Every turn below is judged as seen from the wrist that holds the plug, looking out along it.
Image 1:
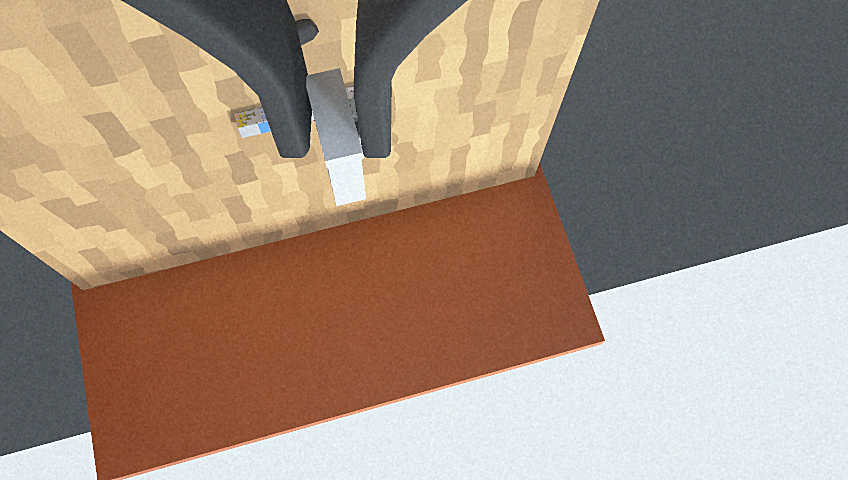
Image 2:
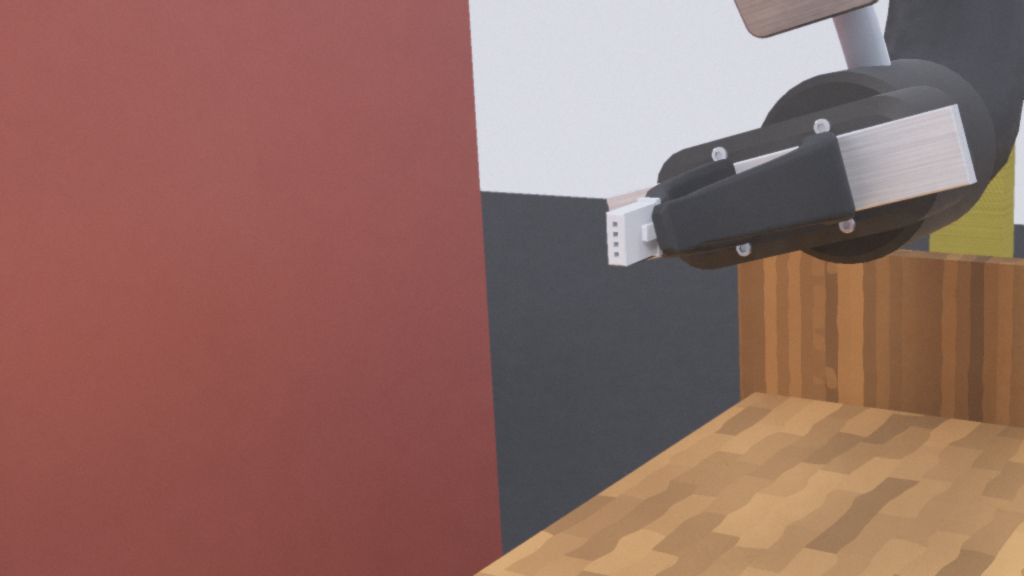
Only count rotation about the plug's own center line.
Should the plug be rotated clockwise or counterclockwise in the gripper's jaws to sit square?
clockwise
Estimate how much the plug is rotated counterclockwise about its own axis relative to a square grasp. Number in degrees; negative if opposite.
15
